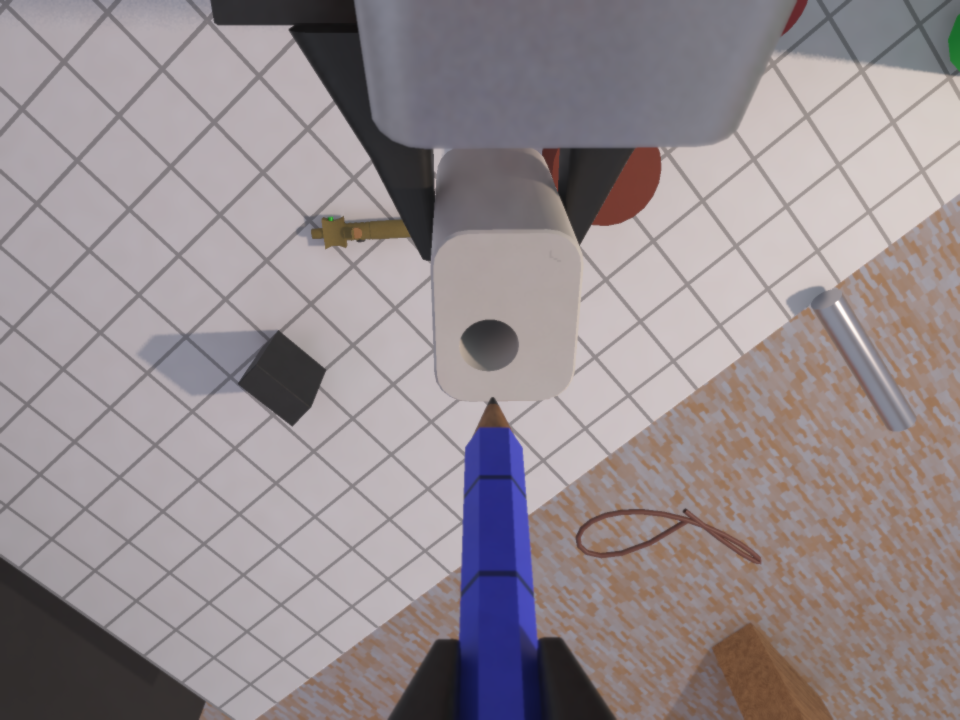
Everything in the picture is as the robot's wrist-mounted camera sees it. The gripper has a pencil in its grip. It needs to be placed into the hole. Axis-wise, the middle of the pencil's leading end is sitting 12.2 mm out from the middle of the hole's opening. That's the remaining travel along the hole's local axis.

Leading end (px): (492, 399)
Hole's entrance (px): (489, 345)
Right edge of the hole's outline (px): (518, 343)
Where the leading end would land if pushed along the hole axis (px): (489, 366)
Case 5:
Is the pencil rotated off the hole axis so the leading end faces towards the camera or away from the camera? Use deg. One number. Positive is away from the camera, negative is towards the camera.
-0.9
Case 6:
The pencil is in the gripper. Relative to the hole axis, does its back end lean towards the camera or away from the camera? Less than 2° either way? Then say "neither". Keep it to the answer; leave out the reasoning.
neither
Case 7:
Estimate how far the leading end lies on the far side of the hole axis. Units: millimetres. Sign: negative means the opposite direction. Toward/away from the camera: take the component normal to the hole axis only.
5
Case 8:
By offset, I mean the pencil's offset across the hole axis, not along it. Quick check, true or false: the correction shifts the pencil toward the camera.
True
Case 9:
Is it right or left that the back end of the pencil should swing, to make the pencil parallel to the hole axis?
Right
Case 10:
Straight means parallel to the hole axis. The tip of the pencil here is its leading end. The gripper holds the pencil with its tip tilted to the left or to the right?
The tip is tilted to the right.
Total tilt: 2.2°
